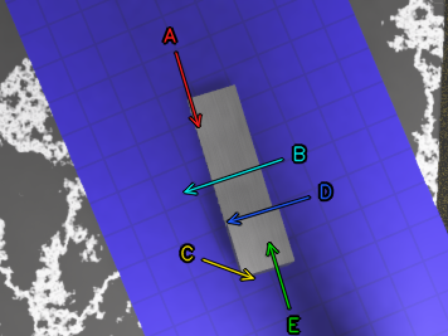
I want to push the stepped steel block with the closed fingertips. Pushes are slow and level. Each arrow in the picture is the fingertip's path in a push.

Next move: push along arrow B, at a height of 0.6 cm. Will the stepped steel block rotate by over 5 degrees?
Yes.
